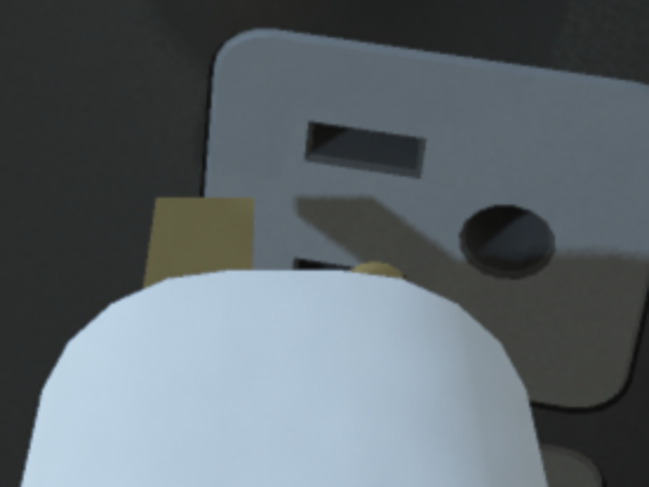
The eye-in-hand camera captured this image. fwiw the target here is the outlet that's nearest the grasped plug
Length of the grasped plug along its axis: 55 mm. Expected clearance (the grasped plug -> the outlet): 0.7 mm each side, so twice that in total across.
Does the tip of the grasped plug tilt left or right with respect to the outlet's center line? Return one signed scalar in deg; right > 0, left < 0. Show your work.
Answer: Tip at (284, 288)
10 mm back along its center line: (284, 402)
If it were straight, that would be at (263, 419)
The difference has a component of 19.6 px right
At about 16.87 px/mm, that's 19.6 / 16.87 = 1.2 mm
Its tail end leans asin(1.2 / 10) = 7° that way, so its tip points left
Answer: -7
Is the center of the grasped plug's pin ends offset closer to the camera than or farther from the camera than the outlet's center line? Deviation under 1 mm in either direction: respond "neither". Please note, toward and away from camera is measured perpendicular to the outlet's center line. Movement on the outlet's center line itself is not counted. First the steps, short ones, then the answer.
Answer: Tip at (284, 288), outlet at (426, 229)
Gap along the axis ≈ 10.1 mm
Pushed straight in, it lands at (301, 179)
Its miss has a component of 32.5 px closer to the camera
Scale that way ≈ 10.83 px/mm
Offset = 32.5 / 10.83 = 3.0 mm
Answer: closer
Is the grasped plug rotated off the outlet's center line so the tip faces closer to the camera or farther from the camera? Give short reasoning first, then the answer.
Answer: If it were straight, the grasped plug would be seen about 46° from end-on
It's seen about 38° from end-on
Its tail end leans 46 - 38 = 8° closer to the camera, so its tip points farther from the camera
Answer: farther
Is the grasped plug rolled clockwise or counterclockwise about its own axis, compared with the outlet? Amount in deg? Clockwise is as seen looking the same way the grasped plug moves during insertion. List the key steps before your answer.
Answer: Across its tip, its midline runs from (160, 288) to (408, 288)
Matched to the outlet, that would run from (160, 278) to (407, 298)
So it's rolled about 5° counterclockwise
Answer: counterclockwise, 5°
